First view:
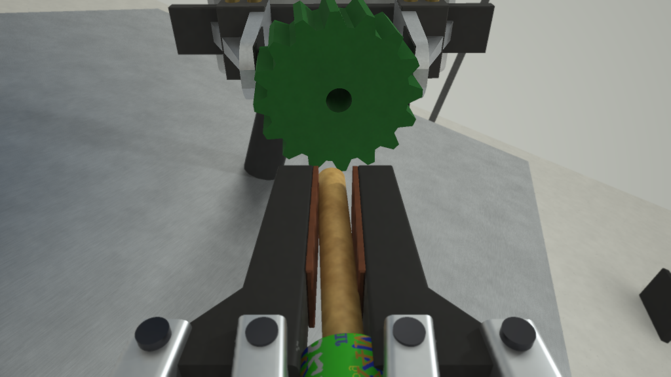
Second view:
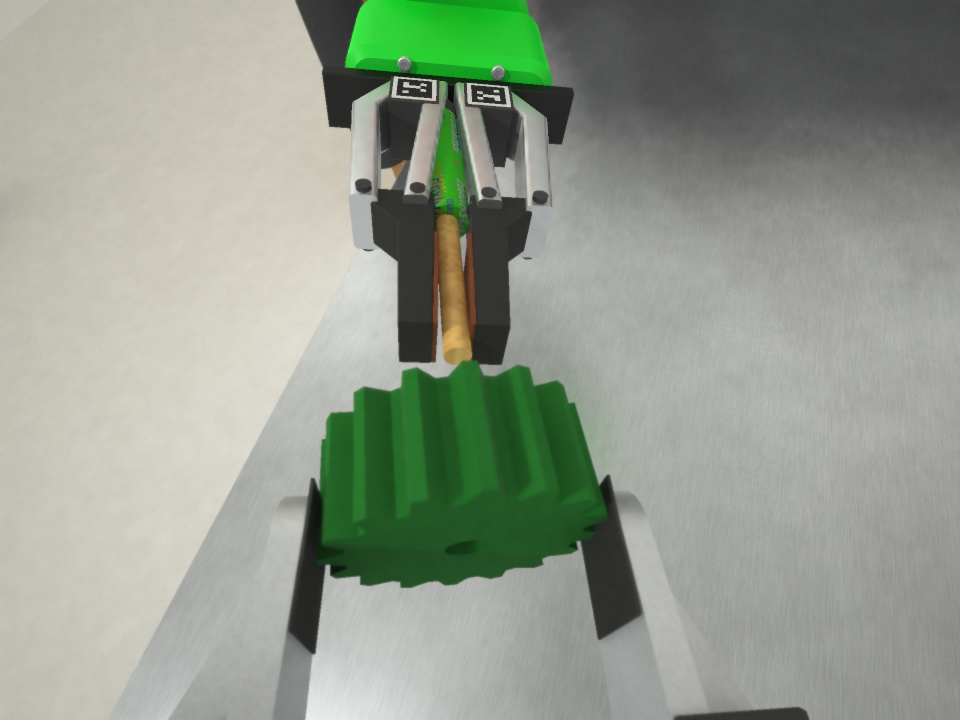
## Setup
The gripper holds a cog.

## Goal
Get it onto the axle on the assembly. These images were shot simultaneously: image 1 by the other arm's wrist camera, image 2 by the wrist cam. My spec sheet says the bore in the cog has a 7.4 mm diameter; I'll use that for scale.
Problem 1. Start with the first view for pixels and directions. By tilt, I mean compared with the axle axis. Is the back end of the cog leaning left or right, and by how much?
Left, 3°

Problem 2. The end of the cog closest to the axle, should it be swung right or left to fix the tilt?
It should be swung left.

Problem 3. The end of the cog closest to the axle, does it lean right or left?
It leans right.

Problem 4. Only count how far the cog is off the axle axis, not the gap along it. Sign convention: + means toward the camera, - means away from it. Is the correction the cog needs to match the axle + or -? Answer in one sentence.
The correction is -.

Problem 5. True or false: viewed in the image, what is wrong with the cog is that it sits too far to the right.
True
